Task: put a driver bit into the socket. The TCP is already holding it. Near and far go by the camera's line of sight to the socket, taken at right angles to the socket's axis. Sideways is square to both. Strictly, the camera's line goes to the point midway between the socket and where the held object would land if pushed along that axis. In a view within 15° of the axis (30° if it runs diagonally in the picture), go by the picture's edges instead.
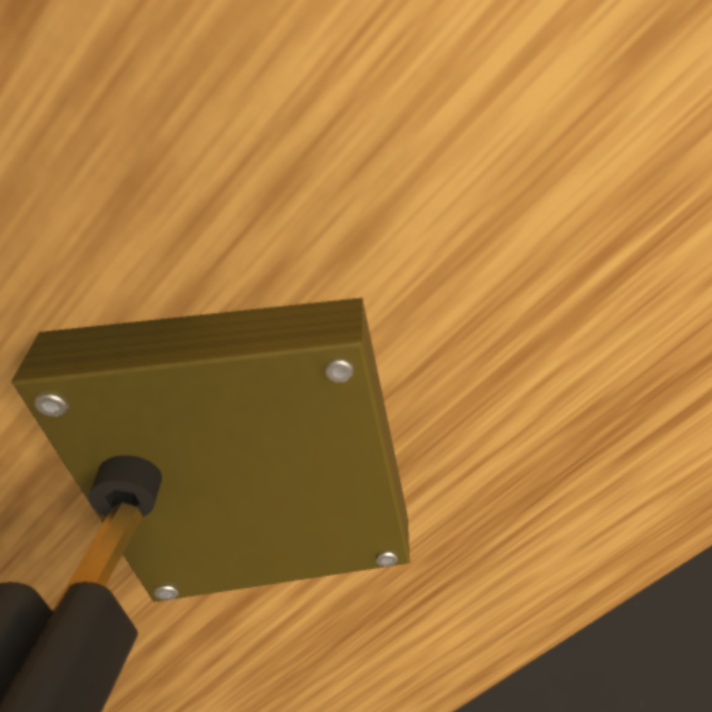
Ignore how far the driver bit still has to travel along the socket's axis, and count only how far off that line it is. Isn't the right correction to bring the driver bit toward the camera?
Yes

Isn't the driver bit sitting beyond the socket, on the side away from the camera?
Yes

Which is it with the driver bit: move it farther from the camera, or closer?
Move it closer to the camera, 2.0 mm.

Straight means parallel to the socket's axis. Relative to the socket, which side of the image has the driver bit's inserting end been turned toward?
Right

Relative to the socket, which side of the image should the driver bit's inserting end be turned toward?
Left

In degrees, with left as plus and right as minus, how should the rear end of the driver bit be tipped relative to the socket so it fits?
-9.4°

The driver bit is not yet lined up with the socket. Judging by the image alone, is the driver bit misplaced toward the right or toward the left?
Toward the right

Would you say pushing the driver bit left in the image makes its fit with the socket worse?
No
